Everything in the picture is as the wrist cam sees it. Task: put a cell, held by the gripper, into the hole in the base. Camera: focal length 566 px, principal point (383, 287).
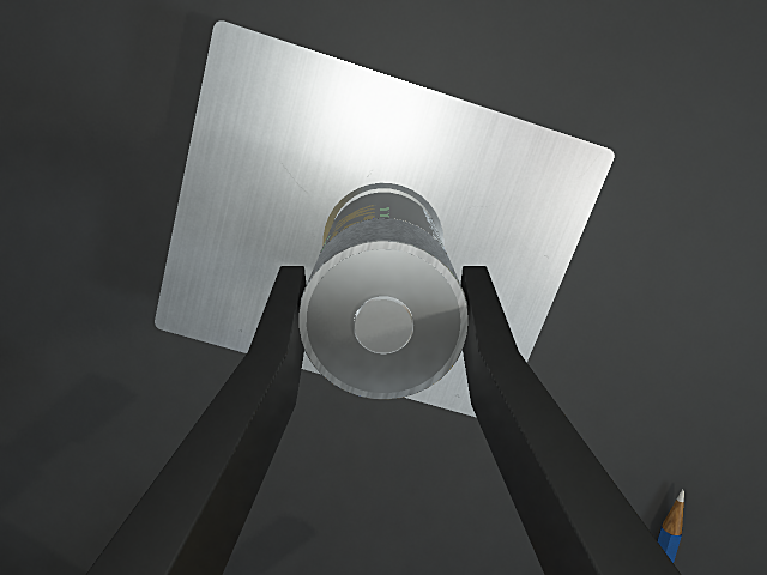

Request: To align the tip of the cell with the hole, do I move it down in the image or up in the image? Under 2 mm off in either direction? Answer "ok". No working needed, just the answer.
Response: Down
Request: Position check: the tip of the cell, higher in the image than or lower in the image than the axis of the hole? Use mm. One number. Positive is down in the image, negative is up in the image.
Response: -2.4
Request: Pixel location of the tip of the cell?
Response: (383, 248)
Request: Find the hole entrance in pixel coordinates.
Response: (383, 243)
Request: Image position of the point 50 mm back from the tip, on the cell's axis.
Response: (383, 305)
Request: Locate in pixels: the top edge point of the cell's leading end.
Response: (383, 192)
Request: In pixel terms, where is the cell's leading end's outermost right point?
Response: (439, 248)
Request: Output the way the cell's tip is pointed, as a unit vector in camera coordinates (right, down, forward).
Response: [0.00, -0.31, 0.95]
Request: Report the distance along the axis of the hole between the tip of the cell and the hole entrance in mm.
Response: Can't tell exactly when looking along the axis: roughly 5 to 25 mm. A side view would help.
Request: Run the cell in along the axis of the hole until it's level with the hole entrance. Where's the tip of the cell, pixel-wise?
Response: (383, 236)
